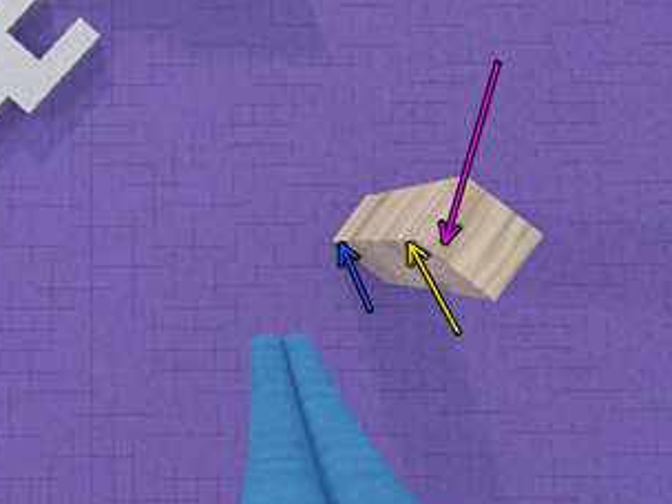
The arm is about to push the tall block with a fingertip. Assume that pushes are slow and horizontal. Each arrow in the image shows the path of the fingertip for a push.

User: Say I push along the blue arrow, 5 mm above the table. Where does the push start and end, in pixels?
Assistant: From [370, 309] to [341, 245]

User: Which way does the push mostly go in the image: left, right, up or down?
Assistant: up

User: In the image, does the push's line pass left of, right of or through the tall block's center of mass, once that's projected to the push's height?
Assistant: Left of it

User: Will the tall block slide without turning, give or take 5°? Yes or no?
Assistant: No
